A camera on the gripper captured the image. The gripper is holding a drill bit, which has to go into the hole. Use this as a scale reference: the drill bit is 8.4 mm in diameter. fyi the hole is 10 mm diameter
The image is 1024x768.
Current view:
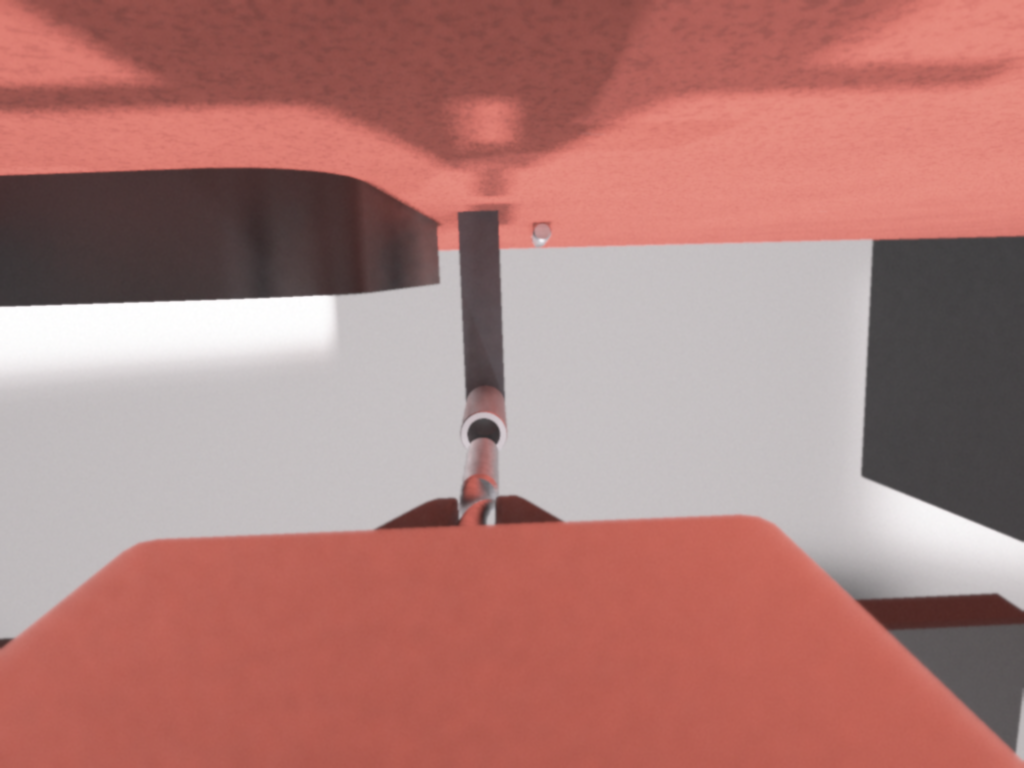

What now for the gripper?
It's lined up and straight, so push it straight in.
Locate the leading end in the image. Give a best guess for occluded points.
[482, 452]
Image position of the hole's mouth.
[483, 434]
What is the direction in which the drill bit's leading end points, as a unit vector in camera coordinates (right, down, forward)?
[-0.03, -0.15, 0.99]
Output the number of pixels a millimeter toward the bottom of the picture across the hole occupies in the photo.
3.3
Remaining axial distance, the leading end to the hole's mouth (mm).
Hard to tell when looking along the axis: roughly 12 to 33 mm. A look from the side would help.
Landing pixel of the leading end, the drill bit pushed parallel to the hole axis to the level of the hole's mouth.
[483, 434]
